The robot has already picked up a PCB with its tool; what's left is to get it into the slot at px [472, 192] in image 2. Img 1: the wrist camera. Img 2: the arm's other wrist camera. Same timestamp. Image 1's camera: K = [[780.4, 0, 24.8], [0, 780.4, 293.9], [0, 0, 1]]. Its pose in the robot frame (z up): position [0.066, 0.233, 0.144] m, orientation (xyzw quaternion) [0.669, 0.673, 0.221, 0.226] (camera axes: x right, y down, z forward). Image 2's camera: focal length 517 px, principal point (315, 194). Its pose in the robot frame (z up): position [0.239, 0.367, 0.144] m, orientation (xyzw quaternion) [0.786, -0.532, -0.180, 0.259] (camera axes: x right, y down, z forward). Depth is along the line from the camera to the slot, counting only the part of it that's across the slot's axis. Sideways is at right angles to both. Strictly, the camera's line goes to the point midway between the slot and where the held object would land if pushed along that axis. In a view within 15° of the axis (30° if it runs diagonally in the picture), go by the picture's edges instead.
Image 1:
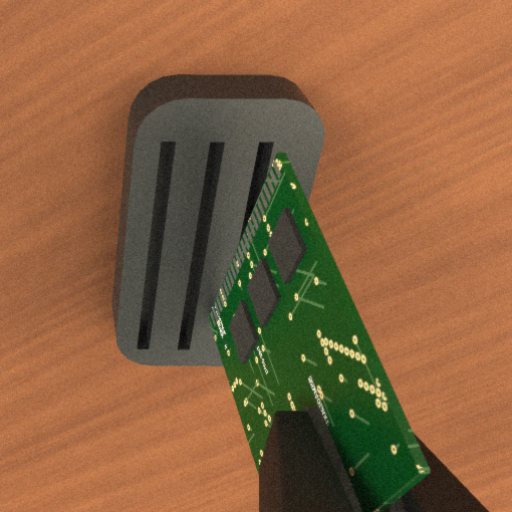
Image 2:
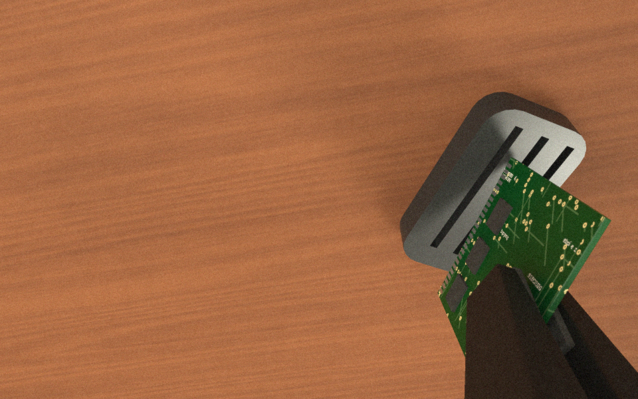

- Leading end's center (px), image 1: (241, 245)
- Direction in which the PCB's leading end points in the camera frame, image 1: [-0.14, -0.81, 0.56]
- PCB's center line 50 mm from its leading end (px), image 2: (530, 300)
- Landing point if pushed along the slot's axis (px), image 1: (232, 223)
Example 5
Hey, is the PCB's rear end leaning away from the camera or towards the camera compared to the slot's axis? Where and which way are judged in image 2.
Towards
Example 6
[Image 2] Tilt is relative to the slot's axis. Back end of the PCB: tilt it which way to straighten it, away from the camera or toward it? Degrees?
Away from the camera, 18.8°
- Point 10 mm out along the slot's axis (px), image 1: (253, 283)
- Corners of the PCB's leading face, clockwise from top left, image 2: (509, 158), (514, 160), (442, 292), (438, 291)
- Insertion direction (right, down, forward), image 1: [0.01, -0.60, 0.80]
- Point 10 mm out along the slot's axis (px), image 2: (479, 210)
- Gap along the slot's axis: 8.4 mm
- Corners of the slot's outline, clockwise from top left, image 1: (259, 142), (273, 142), (230, 350), (217, 350)
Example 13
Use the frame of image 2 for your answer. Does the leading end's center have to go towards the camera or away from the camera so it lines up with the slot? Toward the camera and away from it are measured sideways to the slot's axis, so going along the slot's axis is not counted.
Towards
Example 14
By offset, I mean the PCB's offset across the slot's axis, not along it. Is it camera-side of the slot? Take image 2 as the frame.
No.
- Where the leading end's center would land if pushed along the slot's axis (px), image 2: (469, 212)
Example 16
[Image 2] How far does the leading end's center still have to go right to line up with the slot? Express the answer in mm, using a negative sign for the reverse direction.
3.6
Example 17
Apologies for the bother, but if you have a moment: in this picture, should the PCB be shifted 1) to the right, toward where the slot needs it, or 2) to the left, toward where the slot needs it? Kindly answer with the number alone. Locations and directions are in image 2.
1
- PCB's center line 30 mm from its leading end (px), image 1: (289, 375)
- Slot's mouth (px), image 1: (243, 256)
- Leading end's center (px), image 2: (474, 228)
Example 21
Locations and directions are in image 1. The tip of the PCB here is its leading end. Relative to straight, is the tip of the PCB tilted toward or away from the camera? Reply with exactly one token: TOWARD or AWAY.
TOWARD
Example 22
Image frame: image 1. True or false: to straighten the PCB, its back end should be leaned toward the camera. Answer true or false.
true
